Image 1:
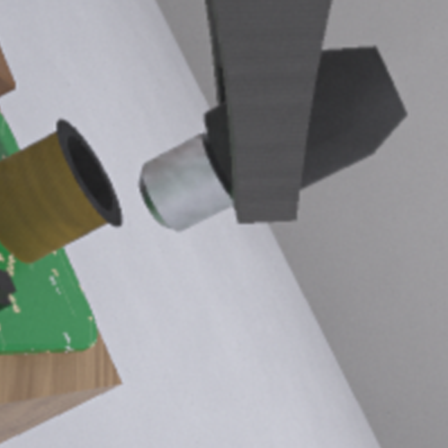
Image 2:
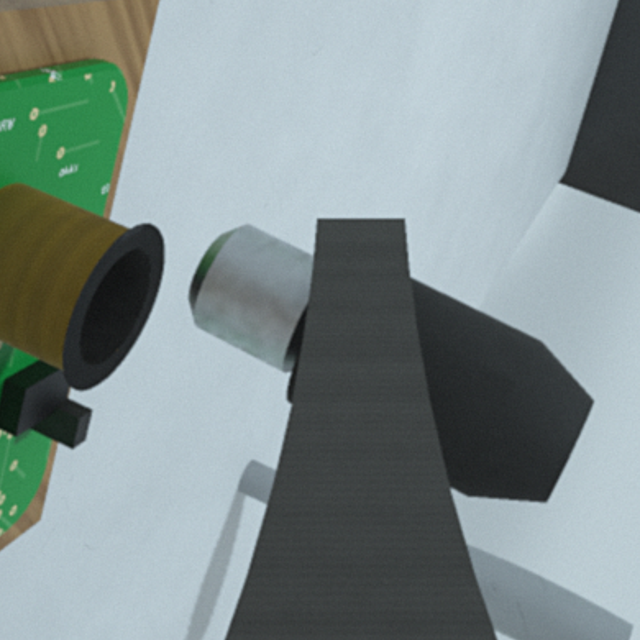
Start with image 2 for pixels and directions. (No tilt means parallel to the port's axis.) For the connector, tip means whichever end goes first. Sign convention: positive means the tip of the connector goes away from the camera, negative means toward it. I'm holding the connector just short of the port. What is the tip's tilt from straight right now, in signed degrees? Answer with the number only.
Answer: -3.6

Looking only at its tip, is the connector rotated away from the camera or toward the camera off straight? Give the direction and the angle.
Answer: Toward the camera, 3.6°

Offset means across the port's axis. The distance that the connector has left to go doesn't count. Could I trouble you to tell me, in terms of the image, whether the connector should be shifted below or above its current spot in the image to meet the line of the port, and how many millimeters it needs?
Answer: Below, 7.4 mm

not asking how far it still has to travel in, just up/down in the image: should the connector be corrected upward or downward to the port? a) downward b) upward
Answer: a

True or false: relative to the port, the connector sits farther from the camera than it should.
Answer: True

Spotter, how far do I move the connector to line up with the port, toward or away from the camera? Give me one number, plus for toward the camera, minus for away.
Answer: +4.2 mm

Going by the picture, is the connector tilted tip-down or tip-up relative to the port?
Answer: tip-up

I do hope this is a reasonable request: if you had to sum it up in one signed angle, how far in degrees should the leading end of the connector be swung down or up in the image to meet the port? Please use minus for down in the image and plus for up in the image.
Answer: -3.7°

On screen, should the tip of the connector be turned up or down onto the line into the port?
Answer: down
